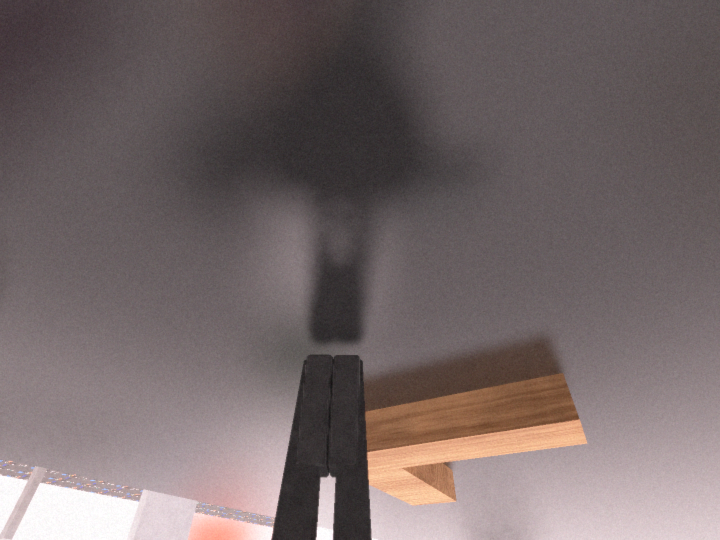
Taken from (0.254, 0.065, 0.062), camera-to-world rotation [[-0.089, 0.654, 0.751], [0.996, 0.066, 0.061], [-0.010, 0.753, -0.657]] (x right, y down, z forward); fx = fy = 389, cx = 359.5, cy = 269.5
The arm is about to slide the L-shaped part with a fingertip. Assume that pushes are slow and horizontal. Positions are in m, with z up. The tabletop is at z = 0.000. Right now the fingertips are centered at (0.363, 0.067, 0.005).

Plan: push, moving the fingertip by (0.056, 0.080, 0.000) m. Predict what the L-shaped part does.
It slides, and turns clockwise by about 40° (seen from above).

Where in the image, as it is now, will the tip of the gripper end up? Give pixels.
(515, 435)

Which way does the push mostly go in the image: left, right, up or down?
right

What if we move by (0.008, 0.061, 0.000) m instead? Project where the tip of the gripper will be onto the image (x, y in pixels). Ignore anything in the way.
(516, 384)
